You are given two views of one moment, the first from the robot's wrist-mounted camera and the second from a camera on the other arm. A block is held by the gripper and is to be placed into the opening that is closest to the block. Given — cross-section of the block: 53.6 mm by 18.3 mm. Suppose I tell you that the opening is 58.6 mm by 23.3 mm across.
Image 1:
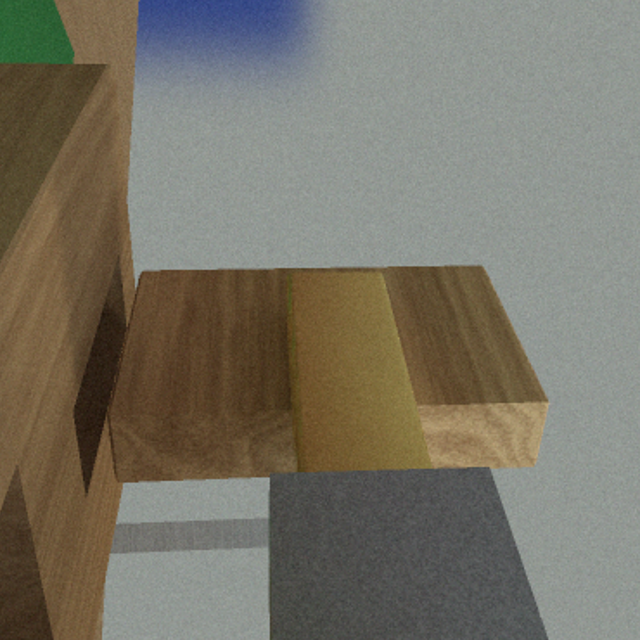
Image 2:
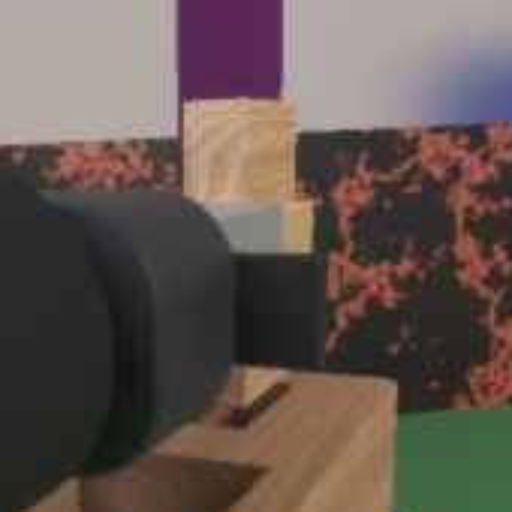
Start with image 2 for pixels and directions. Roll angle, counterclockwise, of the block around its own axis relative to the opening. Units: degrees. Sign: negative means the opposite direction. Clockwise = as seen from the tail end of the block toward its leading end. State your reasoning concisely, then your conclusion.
Across its leading end, its midline runs from (218, 384) to (268, 388)
Matched to the opening, that would run from (218, 384) to (268, 388)
So it's rolled about 0°
=> 0
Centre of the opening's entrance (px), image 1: (104, 362)
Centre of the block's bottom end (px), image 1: (128, 365)
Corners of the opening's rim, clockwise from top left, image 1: (119, 253), (126, 328), (86, 499), (72, 411)
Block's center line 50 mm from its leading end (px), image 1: (343, 360)
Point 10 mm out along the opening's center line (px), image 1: (148, 361)
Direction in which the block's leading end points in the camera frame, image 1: [-1.00, 0.01, -0.09]
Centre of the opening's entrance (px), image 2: (237, 401)
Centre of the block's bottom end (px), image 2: (243, 386)
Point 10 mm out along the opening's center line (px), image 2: (237, 372)
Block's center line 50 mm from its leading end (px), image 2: (243, 233)
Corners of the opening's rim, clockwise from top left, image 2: (171, 421), (232, 379), (296, 384), (243, 429)
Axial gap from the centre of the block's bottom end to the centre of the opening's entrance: 5.1 mm
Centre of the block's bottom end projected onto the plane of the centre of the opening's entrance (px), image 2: (243, 401)
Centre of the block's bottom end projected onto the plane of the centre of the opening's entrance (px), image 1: (105, 366)

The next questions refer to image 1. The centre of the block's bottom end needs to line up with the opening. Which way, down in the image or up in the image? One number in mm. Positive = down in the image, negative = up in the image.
-0.8

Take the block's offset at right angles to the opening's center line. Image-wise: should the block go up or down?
Up
